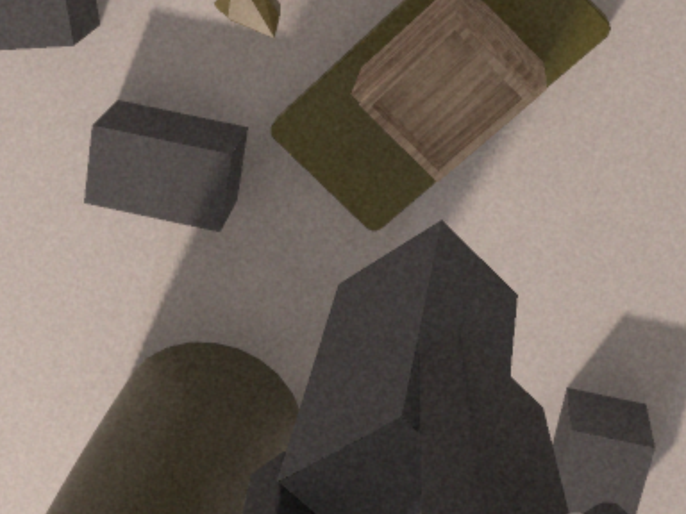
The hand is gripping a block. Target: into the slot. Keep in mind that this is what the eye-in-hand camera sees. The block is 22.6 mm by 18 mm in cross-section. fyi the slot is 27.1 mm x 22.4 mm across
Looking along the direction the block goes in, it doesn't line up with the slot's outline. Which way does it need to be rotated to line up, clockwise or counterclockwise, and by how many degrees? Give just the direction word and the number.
counterclockwise 3

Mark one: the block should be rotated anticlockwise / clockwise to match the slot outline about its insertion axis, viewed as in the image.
anticlockwise

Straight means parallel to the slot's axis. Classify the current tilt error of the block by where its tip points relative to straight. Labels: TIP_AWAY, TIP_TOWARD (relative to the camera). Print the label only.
TIP_TOWARD

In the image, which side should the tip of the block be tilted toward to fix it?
Left

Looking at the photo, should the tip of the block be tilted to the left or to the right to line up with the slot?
To the left.

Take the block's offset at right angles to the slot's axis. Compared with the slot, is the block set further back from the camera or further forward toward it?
Further back

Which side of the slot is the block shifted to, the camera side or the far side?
The far side, 1 mm.

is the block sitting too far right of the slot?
yes
